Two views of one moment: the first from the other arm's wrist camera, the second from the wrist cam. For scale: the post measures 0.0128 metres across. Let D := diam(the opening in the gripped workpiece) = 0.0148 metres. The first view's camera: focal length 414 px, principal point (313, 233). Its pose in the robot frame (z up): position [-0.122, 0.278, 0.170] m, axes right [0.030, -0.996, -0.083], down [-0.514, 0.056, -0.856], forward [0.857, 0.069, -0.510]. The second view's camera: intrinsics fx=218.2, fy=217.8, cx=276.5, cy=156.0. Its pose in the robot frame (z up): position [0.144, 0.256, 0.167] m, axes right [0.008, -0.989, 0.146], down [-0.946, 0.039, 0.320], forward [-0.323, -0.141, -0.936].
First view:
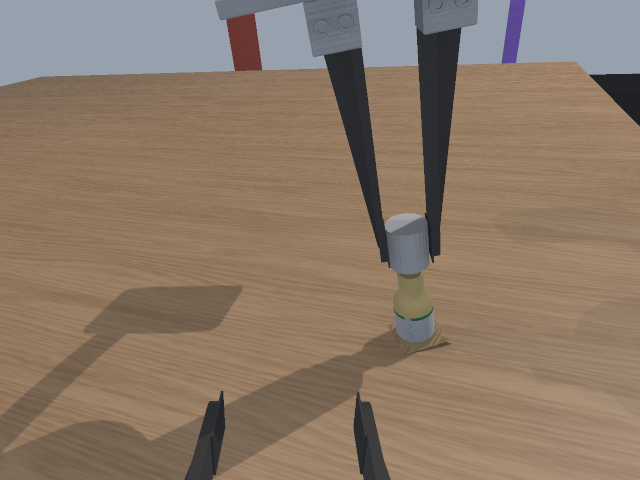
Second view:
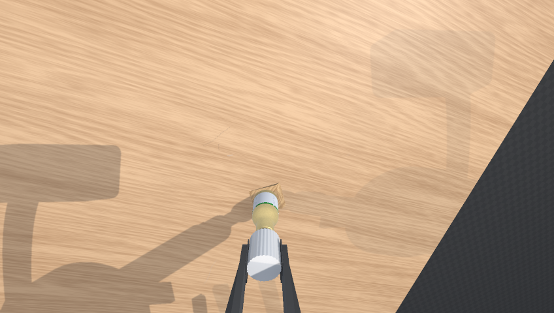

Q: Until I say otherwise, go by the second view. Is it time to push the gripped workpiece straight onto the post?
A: Yes. It's lined up and straight, so guide it straight on.
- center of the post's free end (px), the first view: (410, 271)
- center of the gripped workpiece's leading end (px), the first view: (409, 261)
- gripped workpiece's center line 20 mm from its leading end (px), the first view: (405, 227)
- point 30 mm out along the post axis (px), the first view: (405, 220)
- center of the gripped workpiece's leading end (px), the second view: (264, 240)
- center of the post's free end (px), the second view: (264, 234)
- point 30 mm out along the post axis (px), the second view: (264, 271)
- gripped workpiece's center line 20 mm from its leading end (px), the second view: (264, 265)
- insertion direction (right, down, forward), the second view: [-0.04, -0.35, 0.94]
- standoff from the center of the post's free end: 5.9 mm
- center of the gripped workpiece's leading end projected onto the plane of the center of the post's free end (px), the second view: (264, 234)
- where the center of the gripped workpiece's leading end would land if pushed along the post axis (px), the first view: (410, 271)

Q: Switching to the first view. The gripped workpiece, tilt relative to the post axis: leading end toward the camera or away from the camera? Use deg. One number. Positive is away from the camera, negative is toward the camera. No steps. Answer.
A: 0
